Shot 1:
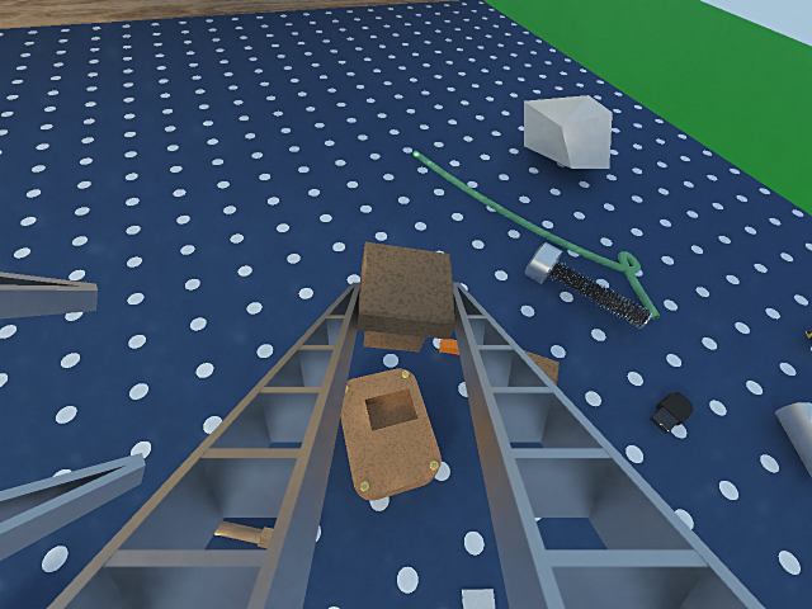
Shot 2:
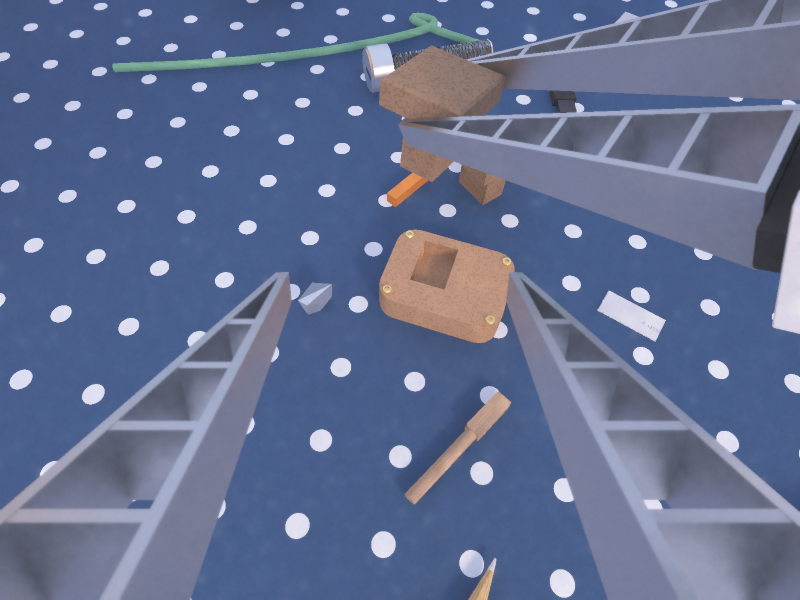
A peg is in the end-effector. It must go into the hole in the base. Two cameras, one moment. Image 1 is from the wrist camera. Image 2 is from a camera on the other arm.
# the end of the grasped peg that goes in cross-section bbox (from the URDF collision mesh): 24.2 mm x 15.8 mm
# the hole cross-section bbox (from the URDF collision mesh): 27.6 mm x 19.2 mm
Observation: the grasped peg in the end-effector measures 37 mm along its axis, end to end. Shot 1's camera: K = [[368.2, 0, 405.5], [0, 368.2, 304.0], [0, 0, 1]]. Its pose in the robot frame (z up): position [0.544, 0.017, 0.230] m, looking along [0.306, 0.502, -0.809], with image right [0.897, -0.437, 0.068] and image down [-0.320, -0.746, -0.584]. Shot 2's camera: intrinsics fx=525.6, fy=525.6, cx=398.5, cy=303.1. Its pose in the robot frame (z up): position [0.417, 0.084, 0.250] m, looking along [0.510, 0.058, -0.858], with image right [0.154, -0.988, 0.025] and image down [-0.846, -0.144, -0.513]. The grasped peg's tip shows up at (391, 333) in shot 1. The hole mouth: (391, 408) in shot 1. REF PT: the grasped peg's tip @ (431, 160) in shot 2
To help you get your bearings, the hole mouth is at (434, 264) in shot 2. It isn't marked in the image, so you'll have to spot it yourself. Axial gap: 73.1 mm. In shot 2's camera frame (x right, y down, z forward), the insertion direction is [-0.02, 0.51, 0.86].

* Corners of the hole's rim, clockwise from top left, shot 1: (364, 399), (408, 388), (418, 418), (371, 431)
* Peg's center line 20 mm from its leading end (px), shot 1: (400, 307)
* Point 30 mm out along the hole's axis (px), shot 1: (393, 388)
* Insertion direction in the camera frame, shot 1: [-0.07, 0.58, 0.81]
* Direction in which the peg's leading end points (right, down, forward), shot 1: [-0.20, 0.59, 0.78]
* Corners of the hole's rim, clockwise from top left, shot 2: (425, 240), (458, 249), (444, 289), (409, 279)
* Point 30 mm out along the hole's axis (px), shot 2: (439, 229)
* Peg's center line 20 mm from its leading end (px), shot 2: (438, 118)
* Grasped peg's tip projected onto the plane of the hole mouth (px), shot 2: (420, 260)
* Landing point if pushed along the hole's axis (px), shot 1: (387, 396)

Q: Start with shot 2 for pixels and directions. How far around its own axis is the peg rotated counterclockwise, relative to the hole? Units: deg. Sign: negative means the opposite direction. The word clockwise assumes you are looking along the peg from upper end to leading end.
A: -16

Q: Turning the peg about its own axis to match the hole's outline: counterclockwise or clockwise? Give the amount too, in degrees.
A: 16° counterclockwise

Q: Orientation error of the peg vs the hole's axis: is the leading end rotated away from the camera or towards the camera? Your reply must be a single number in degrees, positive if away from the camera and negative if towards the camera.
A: -7

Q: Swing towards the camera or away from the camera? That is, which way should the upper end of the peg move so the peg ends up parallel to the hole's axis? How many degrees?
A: 7° towards

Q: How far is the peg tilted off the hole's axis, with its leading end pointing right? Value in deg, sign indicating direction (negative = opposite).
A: -3

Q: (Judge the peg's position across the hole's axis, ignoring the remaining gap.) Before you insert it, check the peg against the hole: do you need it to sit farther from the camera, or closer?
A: Closer

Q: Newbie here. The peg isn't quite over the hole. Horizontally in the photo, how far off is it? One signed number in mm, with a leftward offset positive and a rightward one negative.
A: +7.6 mm

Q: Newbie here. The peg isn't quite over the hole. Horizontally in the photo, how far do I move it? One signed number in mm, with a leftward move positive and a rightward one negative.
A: -7.6 mm
